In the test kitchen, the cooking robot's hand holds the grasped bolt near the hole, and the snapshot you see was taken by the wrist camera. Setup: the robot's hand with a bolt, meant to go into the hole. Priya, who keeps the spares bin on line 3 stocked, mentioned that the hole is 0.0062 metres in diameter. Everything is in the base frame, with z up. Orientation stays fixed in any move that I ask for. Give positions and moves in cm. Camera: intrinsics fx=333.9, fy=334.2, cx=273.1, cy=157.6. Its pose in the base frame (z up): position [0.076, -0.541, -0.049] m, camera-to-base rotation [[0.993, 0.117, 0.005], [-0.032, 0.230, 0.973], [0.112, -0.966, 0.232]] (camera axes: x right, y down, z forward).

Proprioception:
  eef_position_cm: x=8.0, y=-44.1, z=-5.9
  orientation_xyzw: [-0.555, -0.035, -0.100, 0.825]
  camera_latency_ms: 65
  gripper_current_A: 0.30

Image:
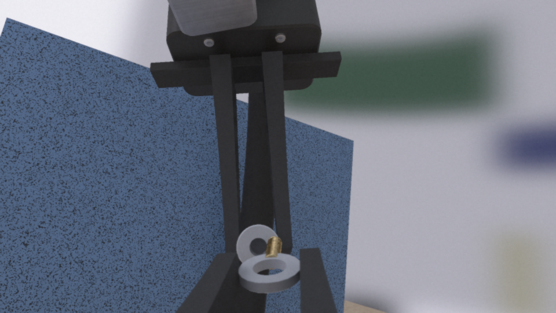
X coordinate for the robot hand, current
8.0 cm
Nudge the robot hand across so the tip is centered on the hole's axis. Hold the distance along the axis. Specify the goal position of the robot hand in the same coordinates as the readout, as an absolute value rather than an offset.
x=7.5, y=-44.1, z=-6.1
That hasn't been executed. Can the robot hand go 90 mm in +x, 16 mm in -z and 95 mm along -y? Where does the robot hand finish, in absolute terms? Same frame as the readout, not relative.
x=17.0, y=-53.6, z=-7.5
